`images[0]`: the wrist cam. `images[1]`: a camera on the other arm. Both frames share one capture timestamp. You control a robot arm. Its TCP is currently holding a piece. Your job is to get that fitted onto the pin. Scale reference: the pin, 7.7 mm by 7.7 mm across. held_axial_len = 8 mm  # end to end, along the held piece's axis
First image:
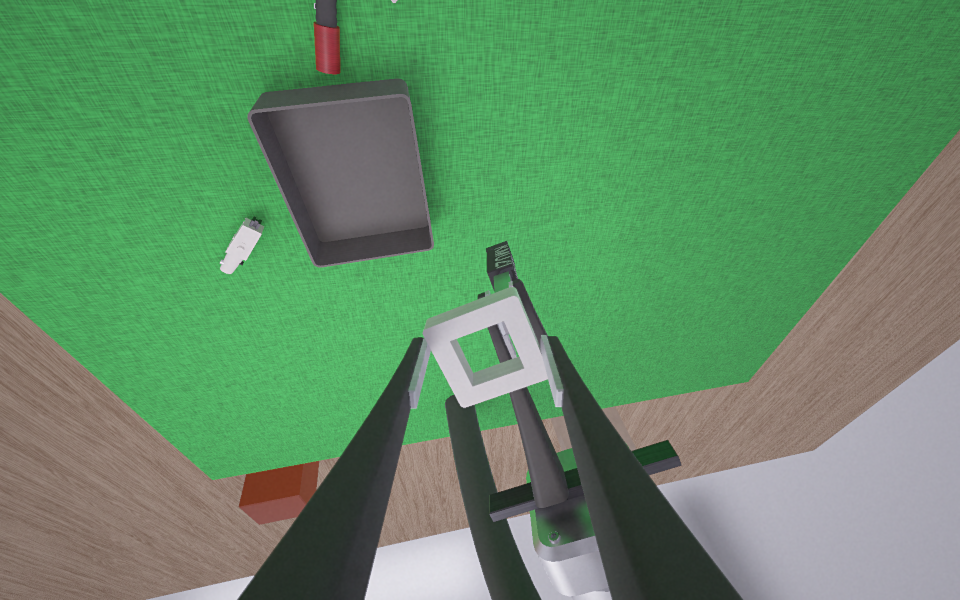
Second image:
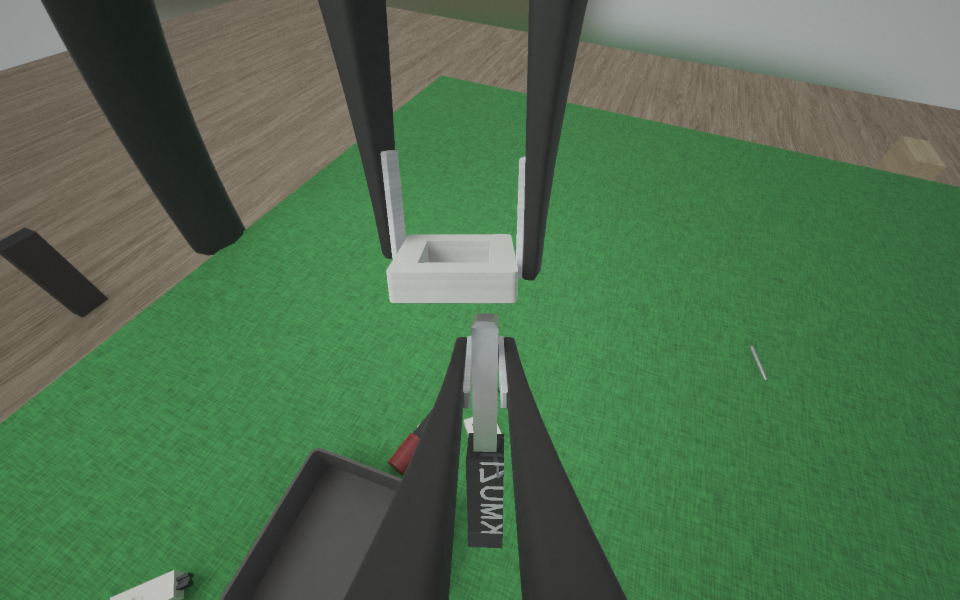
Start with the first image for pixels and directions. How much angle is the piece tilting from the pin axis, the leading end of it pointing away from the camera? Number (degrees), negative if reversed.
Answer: 0

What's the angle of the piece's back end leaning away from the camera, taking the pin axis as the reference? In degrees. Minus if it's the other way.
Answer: 0

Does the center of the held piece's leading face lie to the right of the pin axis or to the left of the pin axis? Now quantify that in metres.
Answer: Left, 0.0083 m

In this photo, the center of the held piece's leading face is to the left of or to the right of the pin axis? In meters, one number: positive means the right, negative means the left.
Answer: -0.0083

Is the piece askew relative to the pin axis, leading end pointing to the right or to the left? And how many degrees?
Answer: 0 degrees

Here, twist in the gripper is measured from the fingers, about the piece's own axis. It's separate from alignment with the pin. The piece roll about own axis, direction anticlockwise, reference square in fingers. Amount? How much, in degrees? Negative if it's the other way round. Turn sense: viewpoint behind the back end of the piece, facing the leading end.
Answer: 22

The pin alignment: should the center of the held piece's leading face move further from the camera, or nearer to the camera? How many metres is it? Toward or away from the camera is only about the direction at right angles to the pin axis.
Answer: Nearer, 0.0001 m

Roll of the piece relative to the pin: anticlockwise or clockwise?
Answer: Anticlockwise
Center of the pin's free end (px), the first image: (509, 325)
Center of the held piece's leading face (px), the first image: (487, 342)
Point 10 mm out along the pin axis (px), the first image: (511, 338)
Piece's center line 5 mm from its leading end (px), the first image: (487, 349)
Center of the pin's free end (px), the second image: (485, 317)
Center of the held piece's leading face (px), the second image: (457, 278)
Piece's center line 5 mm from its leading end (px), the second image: (456, 262)
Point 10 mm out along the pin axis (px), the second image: (485, 286)
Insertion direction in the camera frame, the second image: [0.00, 0.90, 0.43]
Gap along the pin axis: 0.0112 m
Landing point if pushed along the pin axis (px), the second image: (458, 313)
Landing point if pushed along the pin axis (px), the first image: (487, 327)
